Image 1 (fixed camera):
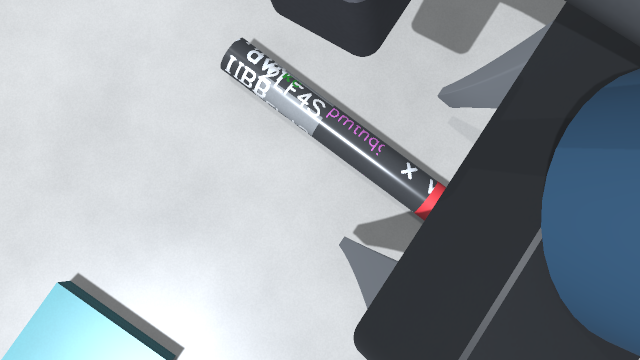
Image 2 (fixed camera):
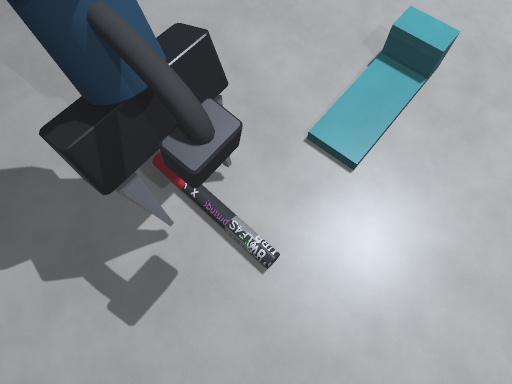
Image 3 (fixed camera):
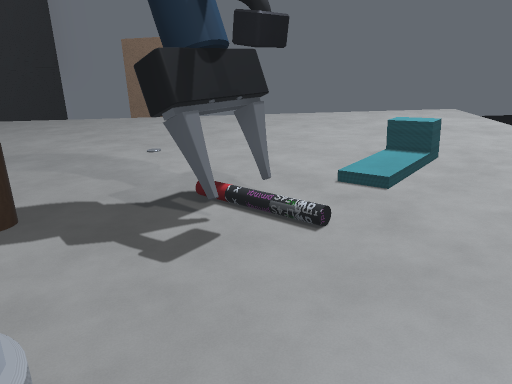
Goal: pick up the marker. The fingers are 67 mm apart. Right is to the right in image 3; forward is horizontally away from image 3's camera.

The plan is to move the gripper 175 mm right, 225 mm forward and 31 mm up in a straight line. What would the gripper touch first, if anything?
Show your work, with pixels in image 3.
Path of the gripper's tip: [242, 188] to [373, 115]
Height above the table: 16 mm to 46 mm
Nothing is in the way.
Answer: Nothing
